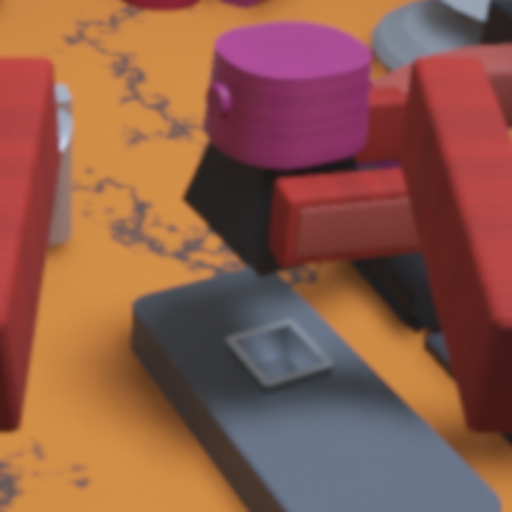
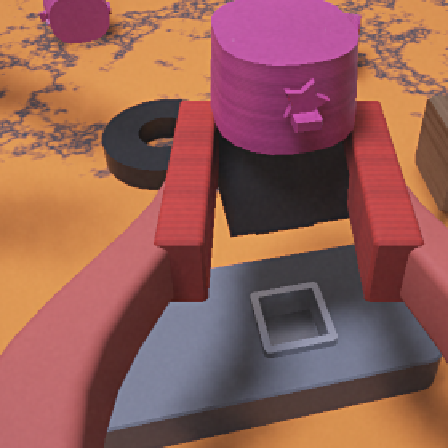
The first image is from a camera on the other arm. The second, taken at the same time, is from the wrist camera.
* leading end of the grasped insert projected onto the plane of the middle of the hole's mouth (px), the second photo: (274, 294)
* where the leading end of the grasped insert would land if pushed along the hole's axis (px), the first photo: (258, 367)
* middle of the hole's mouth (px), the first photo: (279, 351)

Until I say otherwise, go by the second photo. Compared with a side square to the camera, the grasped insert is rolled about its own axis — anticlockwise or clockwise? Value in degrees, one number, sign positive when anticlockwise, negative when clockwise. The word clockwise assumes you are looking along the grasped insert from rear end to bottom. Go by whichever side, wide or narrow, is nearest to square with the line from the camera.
15

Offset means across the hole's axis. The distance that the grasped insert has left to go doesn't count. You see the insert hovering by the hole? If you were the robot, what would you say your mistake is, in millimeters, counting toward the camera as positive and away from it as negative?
-4.8 mm

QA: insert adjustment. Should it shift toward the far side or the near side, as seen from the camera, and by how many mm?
Near side, 4.8 mm
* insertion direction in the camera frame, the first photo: [-0.06, 0.88, 0.47]
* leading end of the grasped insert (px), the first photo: (270, 253)
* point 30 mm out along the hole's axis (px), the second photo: (299, 205)
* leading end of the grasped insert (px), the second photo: (277, 211)
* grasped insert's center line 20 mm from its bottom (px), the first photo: (282, 146)

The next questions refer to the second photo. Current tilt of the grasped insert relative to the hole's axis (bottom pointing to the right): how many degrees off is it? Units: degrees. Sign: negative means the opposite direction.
0
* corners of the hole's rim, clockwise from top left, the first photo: (235, 340), (289, 324), (324, 361), (268, 379)
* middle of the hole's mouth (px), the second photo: (292, 315)

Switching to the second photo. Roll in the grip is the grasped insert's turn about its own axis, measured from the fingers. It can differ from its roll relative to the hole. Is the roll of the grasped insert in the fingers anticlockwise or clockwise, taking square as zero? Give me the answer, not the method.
anticlockwise
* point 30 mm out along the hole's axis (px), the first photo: (296, 208)
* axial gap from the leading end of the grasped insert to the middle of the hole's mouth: 23.8 mm
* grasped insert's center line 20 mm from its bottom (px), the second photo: (280, 120)

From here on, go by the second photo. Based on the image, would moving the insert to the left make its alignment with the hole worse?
Yes
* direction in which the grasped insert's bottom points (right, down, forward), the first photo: [-0.06, 0.88, 0.47]
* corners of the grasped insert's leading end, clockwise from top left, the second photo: (244, 196), (296, 188), (312, 226), (256, 235)

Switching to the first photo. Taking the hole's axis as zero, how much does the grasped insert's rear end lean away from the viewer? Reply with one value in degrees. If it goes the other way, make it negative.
0
